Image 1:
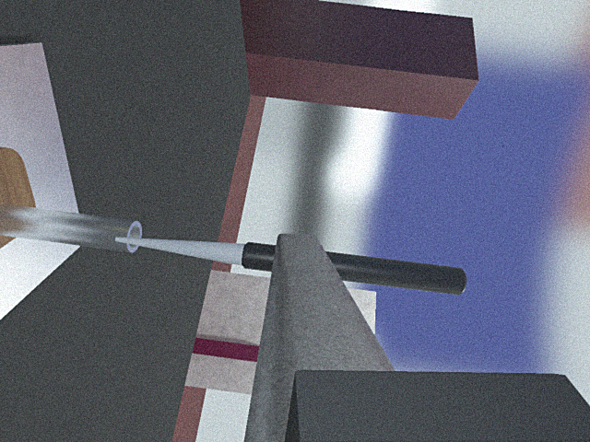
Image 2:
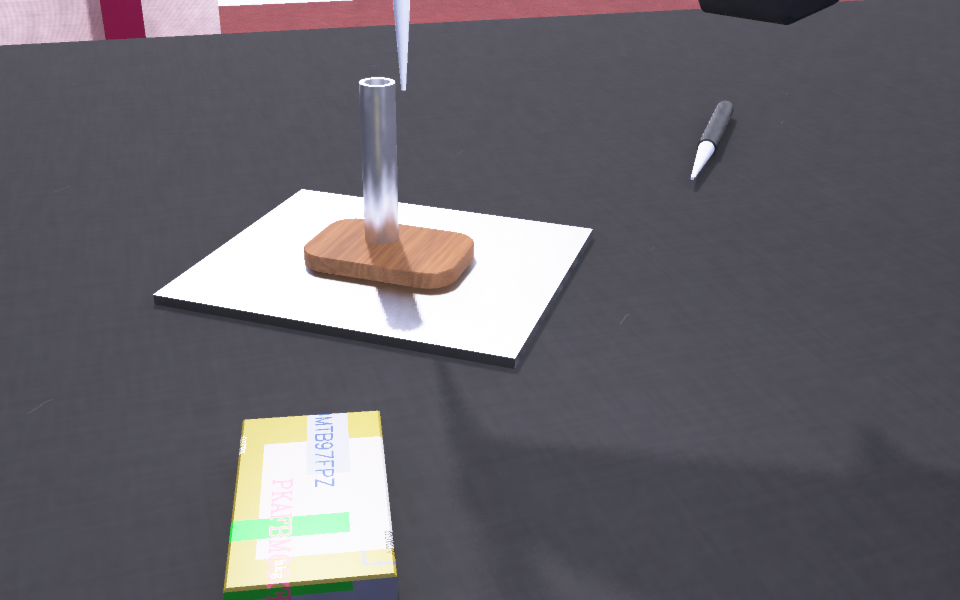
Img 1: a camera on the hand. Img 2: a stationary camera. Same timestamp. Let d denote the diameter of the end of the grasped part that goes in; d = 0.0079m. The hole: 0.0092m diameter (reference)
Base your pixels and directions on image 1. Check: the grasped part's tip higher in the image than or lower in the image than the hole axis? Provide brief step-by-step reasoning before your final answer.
Leading end at (116, 239), hole at (134, 236)
Gap along the axis ≈ 0.2 mm
Pushed straight in, it lands at (115, 239)
Its miss has a component of 4.8 px down in the image
Scale that way ≈ 2.66 px/mm
Offset = 4.8 / 2.66 = 1.8 mm
=> Lower

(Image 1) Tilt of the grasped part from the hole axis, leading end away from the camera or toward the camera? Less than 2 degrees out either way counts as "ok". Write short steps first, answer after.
If it were straight, the grasped part would be seen about 63° from end-on
It's seen about 63° from end-on
Its back end leans 63 - 63 = 0°
=> ok

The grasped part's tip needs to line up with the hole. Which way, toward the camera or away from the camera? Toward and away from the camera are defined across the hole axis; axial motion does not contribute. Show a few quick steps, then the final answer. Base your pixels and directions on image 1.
Image 1: leading end at (116, 239), hole at (134, 236)
Image 2: leading end at (403, 89), hole at (377, 82)
Let g be the gap along the axis, d the offset away from image 1's camera, and s the offset downward in image 1
s ≈ 1.8 mm
In image 1 it looks -5.8 mm out along the axis: 0.91 g + 0.41 d = -5.8
In image 2 it looks 8.9 mm across the axis (right is positive): -0.51 d + 0.86 s = 8.9
Solving: g = 0.1 mm, d = -14.4 mm
=> Away

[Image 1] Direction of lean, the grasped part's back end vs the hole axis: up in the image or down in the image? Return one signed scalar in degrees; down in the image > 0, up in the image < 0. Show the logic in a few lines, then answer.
Leading end at (116, 239)
50 mm back along its center line: (254, 256)
If it were straight, that would be at (254, 257)
The difference has a component of 1.1 px up in the image
At about 2.84 px/mm, that's 1.1 / 2.84 = 0.4 mm
Its back end leans asin(0.4 / 50) = 0° that way
=> 0
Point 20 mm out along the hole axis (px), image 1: (184, 243)
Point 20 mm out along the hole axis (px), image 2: (375, 23)
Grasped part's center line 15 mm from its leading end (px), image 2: (402, 45)
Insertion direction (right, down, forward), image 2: [-0.01, 0.89, 0.45]
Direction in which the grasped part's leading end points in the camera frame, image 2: [-0.01, 0.89, 0.46]
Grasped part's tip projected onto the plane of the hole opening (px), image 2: (403, 90)

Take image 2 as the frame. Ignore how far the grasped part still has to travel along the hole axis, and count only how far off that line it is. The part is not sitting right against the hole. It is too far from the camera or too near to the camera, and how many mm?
Too near to the camera, by 11.4 mm.

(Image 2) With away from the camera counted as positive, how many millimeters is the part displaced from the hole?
-11.4 mm

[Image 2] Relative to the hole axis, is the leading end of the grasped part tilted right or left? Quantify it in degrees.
0 degrees

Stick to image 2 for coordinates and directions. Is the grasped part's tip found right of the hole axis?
Yes

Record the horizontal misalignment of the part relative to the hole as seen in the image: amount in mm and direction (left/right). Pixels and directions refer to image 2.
9.1 mm right
